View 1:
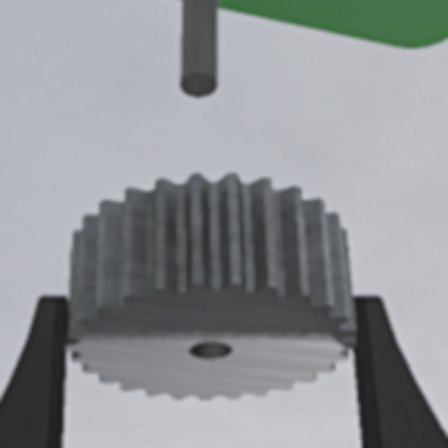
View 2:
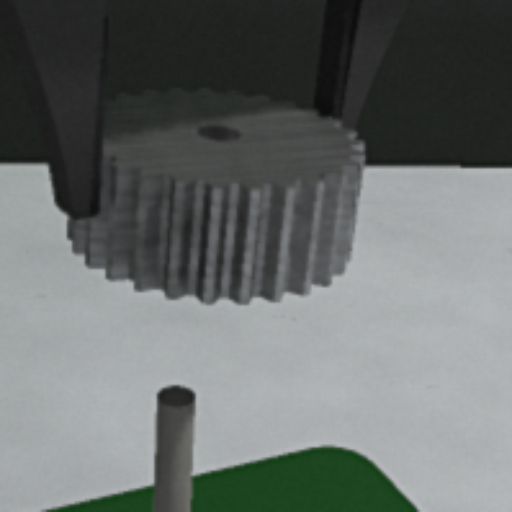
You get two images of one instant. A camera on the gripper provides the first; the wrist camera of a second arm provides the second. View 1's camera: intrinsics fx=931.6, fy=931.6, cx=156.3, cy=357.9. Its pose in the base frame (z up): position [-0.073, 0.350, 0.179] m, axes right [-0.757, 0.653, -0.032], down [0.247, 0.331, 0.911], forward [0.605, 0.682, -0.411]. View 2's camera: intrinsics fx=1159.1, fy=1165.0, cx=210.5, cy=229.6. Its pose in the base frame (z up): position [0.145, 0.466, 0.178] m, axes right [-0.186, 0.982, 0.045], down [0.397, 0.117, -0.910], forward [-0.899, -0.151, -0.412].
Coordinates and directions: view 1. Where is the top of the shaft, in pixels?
(198, 85)
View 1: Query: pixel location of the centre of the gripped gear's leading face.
(208, 251)
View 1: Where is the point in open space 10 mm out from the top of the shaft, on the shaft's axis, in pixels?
(197, 138)
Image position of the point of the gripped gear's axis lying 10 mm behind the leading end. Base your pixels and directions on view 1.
(209, 314)
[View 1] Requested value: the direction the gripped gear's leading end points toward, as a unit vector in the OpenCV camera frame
[0.00, -0.92, 0.39]
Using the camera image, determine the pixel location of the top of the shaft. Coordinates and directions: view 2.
(176, 396)
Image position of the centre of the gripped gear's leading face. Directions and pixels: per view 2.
(209, 238)
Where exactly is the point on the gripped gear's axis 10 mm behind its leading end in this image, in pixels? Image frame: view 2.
(215, 171)
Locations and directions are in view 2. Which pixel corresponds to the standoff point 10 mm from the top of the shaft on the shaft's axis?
(178, 338)
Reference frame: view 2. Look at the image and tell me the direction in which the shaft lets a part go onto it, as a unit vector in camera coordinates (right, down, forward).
[-0.05, 0.91, 0.41]
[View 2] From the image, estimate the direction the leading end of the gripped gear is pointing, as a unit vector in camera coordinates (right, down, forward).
[-0.08, 0.91, 0.41]
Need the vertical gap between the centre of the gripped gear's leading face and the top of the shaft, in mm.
27 mm
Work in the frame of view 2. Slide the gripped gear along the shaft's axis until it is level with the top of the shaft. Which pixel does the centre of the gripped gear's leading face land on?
(201, 403)
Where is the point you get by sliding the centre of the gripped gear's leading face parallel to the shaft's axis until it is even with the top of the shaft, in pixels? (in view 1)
(209, 101)
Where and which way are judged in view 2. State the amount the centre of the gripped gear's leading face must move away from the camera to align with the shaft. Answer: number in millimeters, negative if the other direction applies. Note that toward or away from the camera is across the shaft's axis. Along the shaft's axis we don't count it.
2
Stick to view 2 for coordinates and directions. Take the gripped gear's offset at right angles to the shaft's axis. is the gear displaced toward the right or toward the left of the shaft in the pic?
toward the right
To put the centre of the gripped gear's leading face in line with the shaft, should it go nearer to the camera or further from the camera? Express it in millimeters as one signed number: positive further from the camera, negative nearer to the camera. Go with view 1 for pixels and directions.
-4
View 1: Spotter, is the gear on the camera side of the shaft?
No
